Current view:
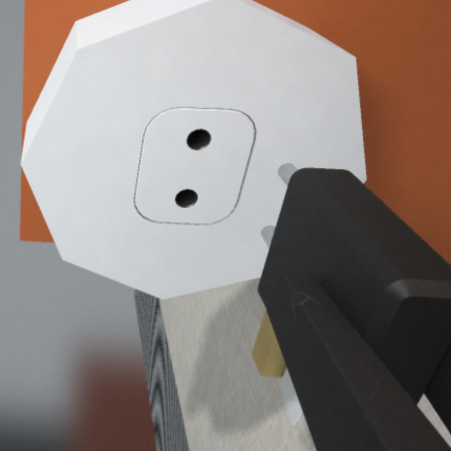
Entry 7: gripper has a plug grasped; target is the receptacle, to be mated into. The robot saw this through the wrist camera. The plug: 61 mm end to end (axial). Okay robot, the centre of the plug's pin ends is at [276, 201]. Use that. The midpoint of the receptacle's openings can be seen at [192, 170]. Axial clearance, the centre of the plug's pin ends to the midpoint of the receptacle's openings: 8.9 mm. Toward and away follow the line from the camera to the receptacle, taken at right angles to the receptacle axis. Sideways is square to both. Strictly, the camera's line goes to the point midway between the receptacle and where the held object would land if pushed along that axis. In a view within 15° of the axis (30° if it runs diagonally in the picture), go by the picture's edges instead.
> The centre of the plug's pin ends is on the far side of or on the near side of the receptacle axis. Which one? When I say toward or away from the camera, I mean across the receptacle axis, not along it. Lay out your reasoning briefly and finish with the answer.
Tip at [276, 201], receptacle at [192, 170]
Gap along the axis ≈ 8.9 mm
Pushed straight in, it lands at [265, 185]
Its miss has a component of 45.3 px to the far side
Scale that way ≈ 2.97 px/mm
Offset = 45.3 / 2.97 = 15.3 mm
=> far side
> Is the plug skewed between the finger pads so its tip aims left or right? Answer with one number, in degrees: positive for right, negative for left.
6
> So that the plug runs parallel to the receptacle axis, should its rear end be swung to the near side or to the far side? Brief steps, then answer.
Tip at [276, 201]
50 mm back along its center line: [368, 330]
If it were straight, that would be at [367, 339]
The difference has a component of 8.2 px to the near side
At about 3.71 px/mm, that's 8.2 / 3.71 = 2.2 mm
Its rear end leans asin(2.2 / 50) = 3° that way, so its tip points to the far side
=> far side
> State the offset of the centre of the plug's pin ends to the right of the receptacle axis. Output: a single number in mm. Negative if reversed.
15.2
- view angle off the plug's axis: 35°
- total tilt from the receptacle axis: 3°
